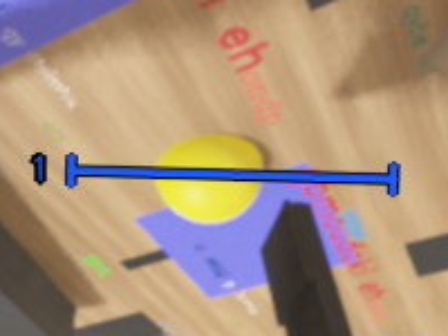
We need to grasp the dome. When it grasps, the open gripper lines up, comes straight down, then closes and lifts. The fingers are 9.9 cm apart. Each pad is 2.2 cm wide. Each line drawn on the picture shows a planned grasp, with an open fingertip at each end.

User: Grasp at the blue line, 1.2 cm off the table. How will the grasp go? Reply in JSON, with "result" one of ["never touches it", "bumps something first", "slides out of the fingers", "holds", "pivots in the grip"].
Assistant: {"result": "slides out of the fingers"}
